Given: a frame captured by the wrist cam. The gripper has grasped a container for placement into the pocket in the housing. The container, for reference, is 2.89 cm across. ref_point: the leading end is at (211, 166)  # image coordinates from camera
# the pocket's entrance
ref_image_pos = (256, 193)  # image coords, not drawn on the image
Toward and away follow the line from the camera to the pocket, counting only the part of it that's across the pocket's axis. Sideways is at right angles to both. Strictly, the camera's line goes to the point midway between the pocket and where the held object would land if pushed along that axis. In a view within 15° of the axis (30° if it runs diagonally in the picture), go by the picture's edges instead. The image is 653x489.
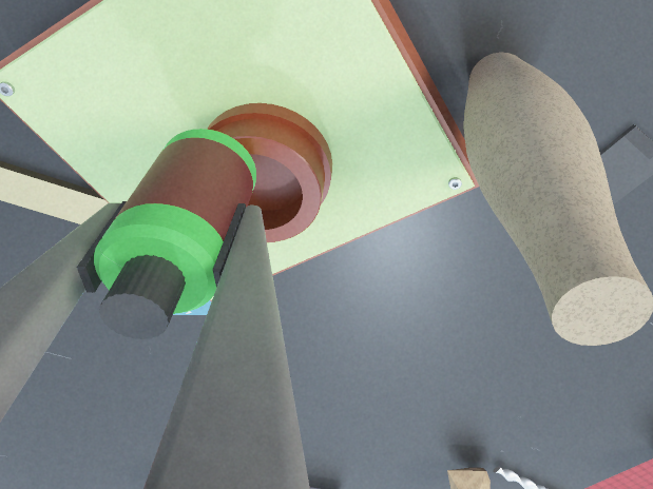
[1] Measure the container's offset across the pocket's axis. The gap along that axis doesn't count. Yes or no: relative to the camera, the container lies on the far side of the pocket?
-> No
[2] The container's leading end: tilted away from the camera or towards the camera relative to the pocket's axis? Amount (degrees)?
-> 0 deg
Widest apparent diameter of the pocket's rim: 95 px
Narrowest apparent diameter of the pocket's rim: 74 px
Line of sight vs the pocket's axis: 38 deg
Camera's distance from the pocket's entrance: 17.6 cm
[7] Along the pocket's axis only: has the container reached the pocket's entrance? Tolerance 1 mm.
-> Yes
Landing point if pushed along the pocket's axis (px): (211, 166)
